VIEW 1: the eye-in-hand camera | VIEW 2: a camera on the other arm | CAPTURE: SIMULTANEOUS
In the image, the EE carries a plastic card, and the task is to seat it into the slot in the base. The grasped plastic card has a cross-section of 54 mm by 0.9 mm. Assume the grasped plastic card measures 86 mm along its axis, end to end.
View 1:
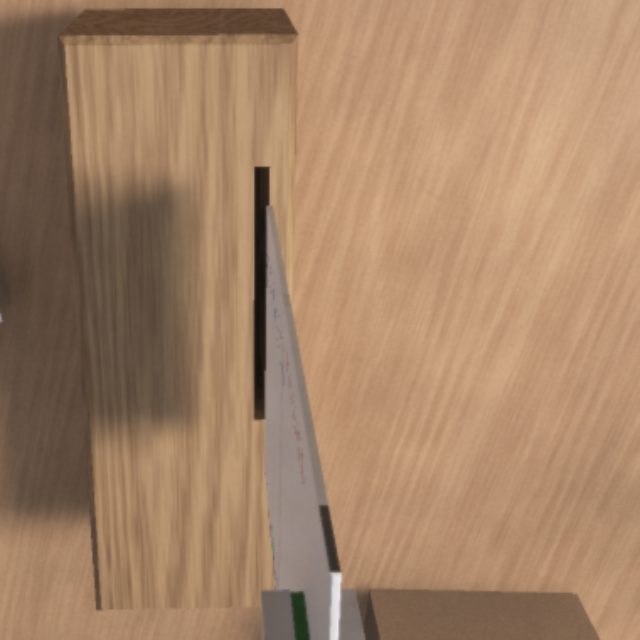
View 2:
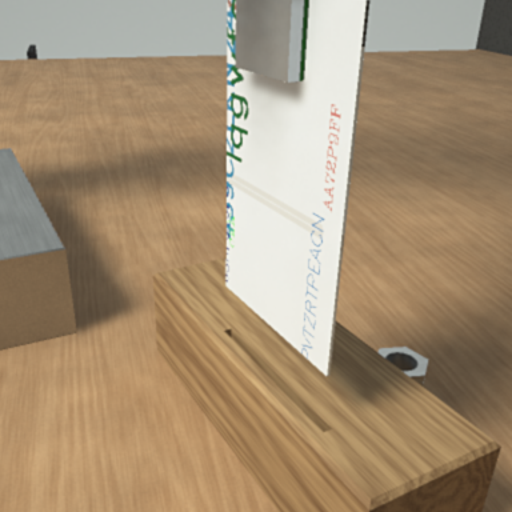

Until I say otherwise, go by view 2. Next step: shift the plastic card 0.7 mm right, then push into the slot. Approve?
Yes. It's already straight, so go ahead.
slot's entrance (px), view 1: (261, 299)
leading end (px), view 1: (268, 343)
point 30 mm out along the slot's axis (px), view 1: (270, 379)
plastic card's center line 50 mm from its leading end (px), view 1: (291, 535)
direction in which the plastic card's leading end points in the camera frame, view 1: [-0.02, -0.32, 0.95]
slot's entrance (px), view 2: (271, 374)
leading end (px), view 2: (271, 325)
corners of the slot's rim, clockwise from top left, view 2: (223, 330), (231, 328), (332, 429), (323, 432)
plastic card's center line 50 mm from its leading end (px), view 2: (279, 154)
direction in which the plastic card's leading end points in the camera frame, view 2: [-0.01, 0.88, 0.47]
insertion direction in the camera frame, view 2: [-0.01, 0.88, 0.47]
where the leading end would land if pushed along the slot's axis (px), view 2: (269, 373)
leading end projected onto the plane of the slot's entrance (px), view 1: (263, 302)
